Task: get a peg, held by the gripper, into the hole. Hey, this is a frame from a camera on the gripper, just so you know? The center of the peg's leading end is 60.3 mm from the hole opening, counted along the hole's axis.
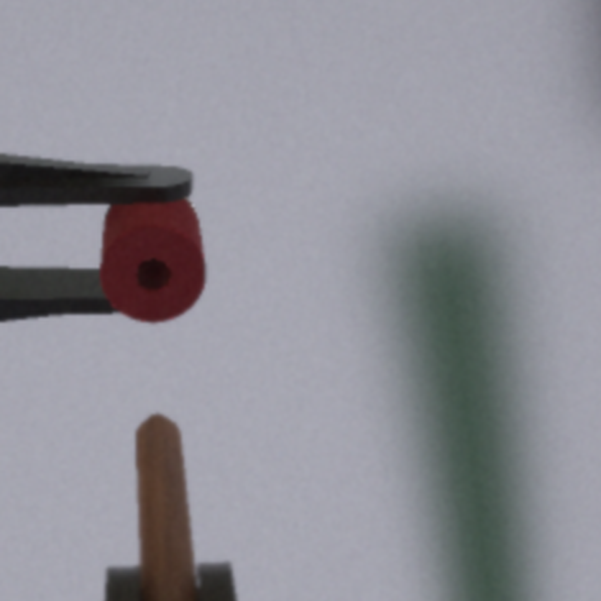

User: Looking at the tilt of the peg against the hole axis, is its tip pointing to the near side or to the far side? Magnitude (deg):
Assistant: Far side, 0.9 deg

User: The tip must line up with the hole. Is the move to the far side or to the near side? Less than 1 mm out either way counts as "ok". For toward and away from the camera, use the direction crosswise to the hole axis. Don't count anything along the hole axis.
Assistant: Far side

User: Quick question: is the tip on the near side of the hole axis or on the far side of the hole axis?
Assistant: Near side

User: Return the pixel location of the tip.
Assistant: [157, 424]

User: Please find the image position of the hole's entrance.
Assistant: [153, 275]

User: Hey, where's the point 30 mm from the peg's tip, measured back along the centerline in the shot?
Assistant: [167, 560]

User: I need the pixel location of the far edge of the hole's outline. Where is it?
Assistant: [153, 291]

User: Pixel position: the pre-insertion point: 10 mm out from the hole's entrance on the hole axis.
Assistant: [153, 297]

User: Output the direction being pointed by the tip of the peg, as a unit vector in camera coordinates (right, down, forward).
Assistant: [-0.04, -0.49, 0.87]

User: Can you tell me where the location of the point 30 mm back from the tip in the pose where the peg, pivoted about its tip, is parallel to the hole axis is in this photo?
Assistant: [162, 564]

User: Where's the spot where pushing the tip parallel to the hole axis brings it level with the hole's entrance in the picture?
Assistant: [151, 253]
